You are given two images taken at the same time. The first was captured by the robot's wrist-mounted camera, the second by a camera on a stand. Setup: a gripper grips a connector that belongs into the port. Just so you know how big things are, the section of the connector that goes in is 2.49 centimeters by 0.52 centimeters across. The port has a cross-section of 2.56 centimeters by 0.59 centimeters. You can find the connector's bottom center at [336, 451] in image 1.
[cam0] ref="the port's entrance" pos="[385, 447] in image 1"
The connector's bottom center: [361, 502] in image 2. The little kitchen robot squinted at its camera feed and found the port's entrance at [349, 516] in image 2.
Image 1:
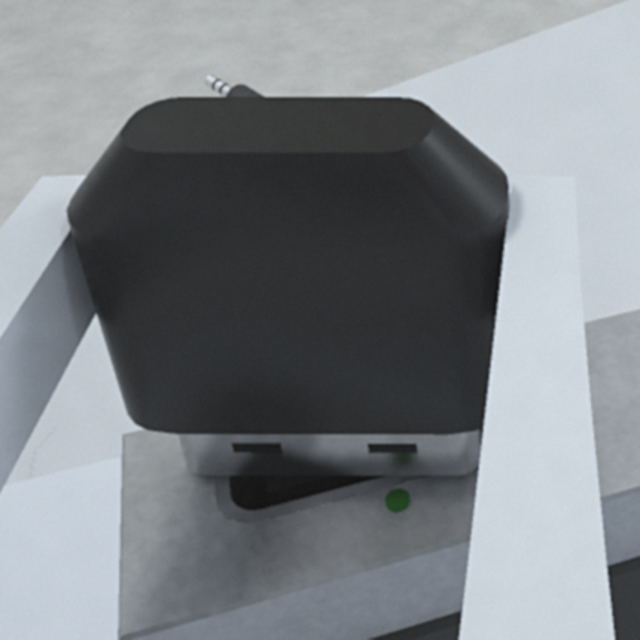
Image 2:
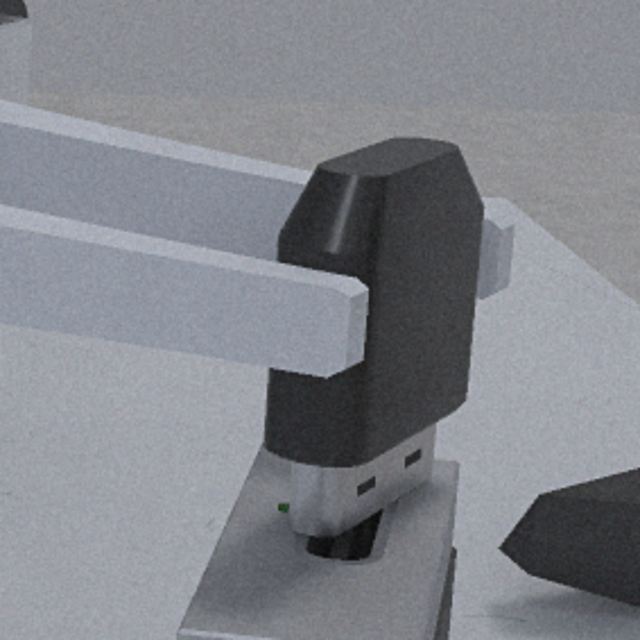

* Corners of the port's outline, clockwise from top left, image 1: [227, 460], [521, 386], [540, 435], [231, 517]
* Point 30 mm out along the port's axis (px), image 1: [344, 159]
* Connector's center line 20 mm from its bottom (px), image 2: [378, 297]
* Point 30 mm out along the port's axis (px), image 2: [375, 201]
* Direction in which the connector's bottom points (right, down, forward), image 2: [-0.08, 0.95, 0.29]
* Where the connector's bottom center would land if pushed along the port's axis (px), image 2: [361, 504]
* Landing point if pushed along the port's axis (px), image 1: [336, 453]
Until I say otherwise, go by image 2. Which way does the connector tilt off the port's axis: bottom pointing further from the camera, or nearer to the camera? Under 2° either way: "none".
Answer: none
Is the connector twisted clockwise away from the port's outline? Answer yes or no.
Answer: Yes
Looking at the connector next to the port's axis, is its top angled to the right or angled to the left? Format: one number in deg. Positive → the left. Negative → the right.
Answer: 0
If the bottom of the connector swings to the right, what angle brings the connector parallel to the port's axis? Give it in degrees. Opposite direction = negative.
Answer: 0
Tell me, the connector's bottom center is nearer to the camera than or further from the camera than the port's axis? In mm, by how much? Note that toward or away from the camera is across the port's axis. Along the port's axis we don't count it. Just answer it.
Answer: 3.9 mm further
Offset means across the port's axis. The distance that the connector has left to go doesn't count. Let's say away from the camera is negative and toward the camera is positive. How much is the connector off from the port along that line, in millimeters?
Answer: -3.9 mm
